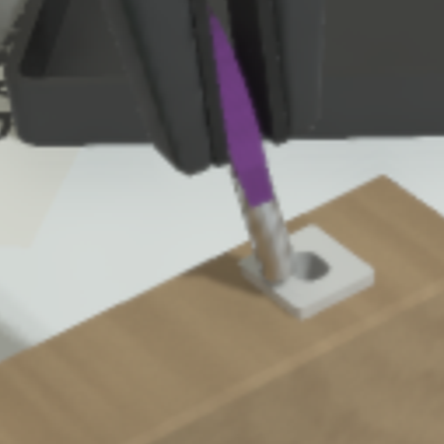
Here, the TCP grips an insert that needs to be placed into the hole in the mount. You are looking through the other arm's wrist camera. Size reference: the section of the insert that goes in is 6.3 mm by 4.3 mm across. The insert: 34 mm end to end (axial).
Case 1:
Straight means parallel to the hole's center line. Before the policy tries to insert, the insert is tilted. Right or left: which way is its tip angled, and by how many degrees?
Right, 8 degrees
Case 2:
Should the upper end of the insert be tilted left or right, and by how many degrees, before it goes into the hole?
Right, 8 degrees
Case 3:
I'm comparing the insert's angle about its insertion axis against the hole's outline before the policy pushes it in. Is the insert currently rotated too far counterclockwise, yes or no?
No.
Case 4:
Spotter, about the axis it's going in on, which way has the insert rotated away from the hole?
Clockwise
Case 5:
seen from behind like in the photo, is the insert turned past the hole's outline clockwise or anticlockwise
clockwise
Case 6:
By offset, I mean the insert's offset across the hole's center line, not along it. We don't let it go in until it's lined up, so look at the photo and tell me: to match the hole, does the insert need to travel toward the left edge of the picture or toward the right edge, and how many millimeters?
Toward the right edge, 3.4 mm
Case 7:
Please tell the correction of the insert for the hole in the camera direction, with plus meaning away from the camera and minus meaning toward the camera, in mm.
+1.8 mm
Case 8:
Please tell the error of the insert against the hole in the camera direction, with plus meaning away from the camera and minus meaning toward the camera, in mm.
-1.8 mm
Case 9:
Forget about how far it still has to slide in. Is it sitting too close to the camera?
Yes
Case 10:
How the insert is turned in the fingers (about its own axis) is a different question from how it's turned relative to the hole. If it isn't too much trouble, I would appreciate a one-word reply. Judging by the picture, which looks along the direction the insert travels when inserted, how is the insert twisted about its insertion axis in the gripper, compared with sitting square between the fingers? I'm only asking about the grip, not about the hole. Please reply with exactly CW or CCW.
CW
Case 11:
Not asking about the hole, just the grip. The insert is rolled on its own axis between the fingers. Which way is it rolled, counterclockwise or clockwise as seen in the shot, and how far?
Clockwise, 12°
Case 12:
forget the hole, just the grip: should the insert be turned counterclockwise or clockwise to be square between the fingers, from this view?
counterclockwise
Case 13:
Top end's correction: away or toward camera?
toward
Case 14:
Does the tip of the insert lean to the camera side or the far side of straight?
It leans to the camera side, by 2°.
